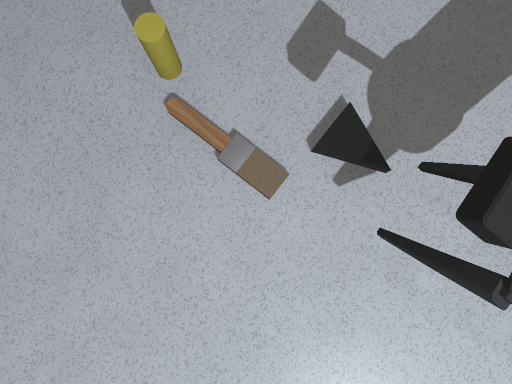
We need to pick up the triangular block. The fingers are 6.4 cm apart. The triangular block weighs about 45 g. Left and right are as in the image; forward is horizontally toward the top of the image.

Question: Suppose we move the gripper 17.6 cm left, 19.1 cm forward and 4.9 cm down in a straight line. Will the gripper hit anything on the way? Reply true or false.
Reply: false
